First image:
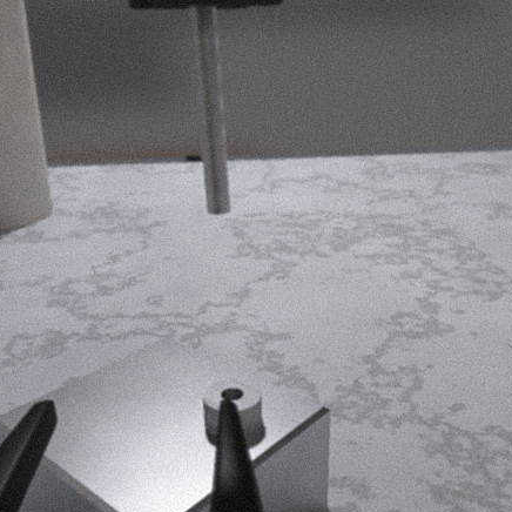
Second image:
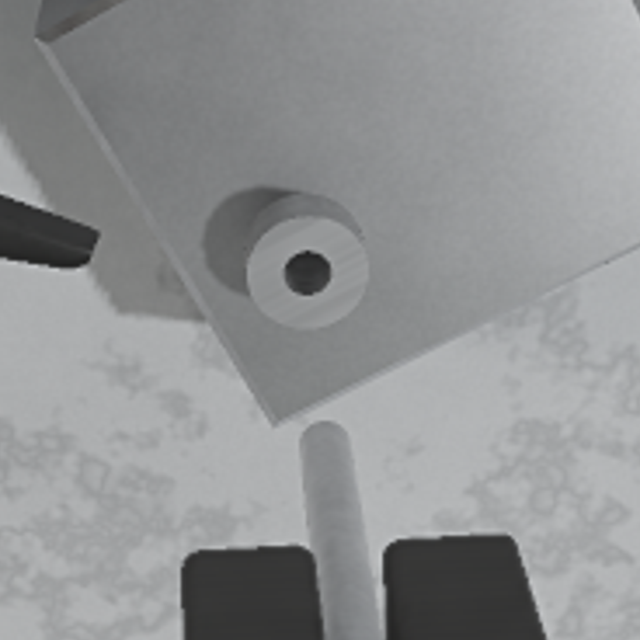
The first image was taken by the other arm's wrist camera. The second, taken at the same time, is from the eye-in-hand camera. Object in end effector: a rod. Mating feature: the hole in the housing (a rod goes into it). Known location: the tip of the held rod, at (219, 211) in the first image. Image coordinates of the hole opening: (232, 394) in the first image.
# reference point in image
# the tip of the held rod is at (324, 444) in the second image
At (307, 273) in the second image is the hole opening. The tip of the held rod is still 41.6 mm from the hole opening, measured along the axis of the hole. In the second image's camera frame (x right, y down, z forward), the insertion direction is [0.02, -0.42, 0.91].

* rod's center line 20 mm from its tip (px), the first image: (209, 102)
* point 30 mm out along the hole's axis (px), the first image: (227, 265)
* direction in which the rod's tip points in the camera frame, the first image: [0.05, 0.91, 0.40]
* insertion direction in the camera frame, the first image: [0.01, 0.93, 0.38]
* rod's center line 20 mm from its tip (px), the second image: (339, 556)
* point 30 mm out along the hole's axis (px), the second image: (328, 399)
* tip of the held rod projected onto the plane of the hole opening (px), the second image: (297, 260)
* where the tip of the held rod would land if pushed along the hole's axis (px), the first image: (227, 398)
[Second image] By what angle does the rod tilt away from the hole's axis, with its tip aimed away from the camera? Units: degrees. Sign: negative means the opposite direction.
+3
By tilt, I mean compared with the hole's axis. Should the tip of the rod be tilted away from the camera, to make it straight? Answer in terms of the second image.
No
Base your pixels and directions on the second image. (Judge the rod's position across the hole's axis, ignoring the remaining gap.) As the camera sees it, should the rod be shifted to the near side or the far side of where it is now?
the far side
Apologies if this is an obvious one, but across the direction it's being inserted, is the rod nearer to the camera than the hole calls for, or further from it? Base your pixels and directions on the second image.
nearer
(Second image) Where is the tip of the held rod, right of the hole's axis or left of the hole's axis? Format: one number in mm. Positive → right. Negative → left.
-0.9
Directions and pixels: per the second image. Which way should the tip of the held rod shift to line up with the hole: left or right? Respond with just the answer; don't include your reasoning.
right
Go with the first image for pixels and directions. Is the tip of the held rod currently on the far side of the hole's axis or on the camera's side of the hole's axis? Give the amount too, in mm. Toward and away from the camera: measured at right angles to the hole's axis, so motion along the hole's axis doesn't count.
1.5 mm to the camera's side
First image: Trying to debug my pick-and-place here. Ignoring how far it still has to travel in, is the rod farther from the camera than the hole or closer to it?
Closer
